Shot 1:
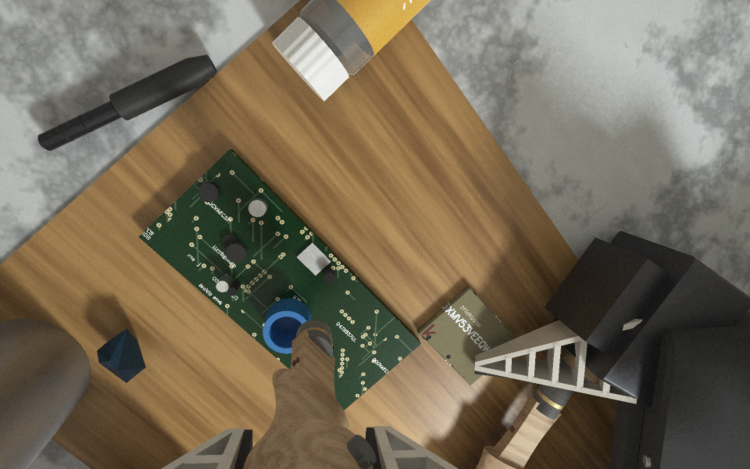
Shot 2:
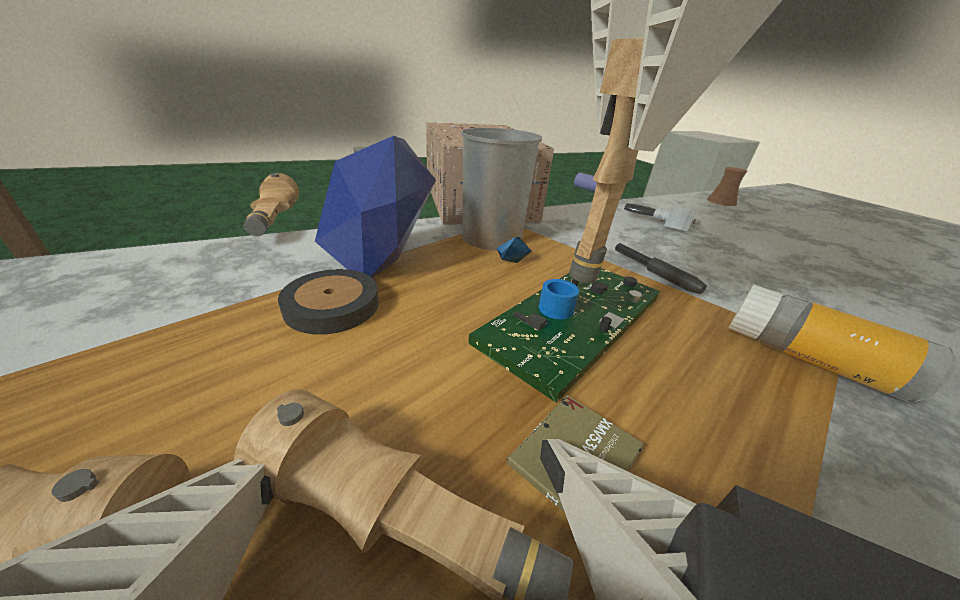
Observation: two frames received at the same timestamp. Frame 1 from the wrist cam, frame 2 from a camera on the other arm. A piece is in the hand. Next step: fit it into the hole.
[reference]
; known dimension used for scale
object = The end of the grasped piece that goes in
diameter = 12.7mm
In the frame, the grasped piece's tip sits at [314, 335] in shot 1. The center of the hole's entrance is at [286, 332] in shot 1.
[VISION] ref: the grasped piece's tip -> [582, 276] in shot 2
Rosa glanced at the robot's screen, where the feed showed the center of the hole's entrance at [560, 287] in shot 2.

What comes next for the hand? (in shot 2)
Tilt the piece's back end 2° left, pivoting on its tip. Shift the piece 8.5 mm left and 8.0 mm away from the camera. Then guide it straight in.
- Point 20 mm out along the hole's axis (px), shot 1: [282, 358]
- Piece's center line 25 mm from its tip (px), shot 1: [312, 369]
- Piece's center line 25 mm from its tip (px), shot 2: [599, 224]
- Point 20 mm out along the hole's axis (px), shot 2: [569, 251]
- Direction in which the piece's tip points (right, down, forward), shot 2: [-0.10, 0.83, 0.54]
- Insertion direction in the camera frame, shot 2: [-0.06, 0.83, 0.55]
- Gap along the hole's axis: 12.9 mm
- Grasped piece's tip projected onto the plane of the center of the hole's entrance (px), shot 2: [576, 299]
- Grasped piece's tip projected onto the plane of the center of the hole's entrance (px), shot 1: [314, 320]
